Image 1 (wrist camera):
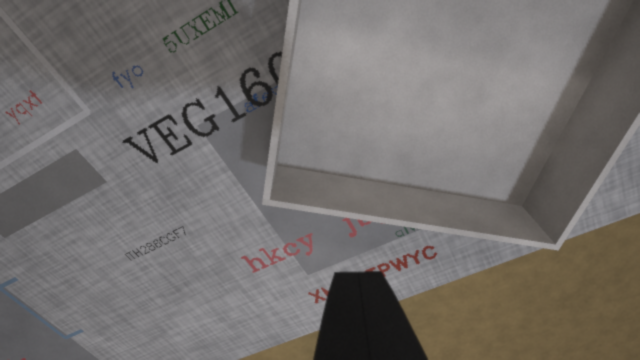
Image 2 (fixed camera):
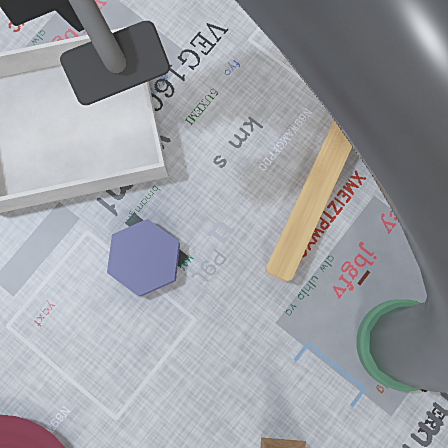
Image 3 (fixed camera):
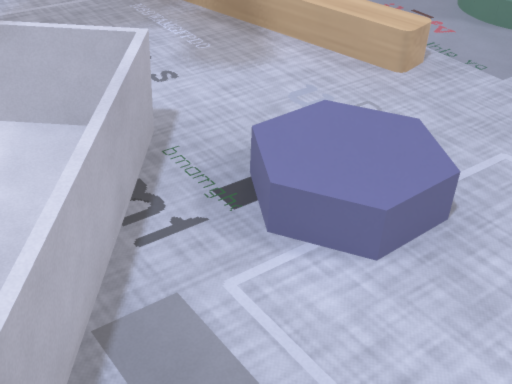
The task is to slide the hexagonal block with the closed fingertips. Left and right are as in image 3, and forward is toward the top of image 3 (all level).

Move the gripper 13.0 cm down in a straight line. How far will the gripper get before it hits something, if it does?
All the way
